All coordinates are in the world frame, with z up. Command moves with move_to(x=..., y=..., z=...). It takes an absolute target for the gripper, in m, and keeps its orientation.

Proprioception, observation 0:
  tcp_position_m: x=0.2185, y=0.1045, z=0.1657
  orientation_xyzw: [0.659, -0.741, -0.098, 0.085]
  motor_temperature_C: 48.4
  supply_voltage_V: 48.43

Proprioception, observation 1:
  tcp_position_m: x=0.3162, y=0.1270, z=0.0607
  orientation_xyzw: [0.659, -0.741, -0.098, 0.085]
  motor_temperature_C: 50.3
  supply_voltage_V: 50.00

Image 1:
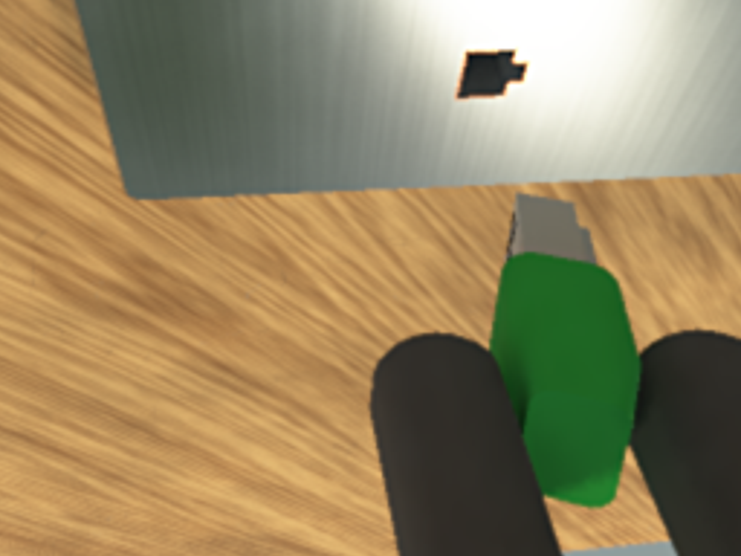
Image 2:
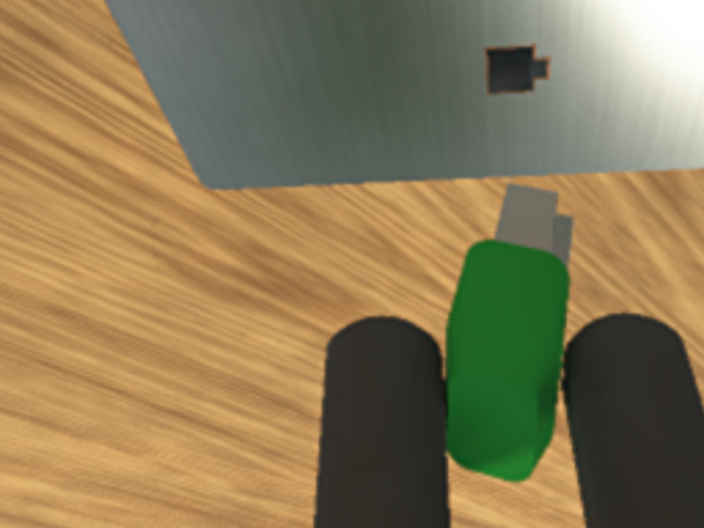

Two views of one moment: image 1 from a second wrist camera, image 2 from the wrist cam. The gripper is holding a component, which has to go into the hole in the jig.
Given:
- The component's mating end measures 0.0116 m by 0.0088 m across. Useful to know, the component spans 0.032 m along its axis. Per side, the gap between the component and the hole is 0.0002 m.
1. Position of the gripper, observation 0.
x=0.2185, y=0.1045, z=0.1657
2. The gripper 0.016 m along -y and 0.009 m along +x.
move_to(x=0.3252, y=0.1110, z=0.0607)
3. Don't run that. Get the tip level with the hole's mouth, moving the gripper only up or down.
move_to(x=0.3162, y=0.1270, z=0.0360)
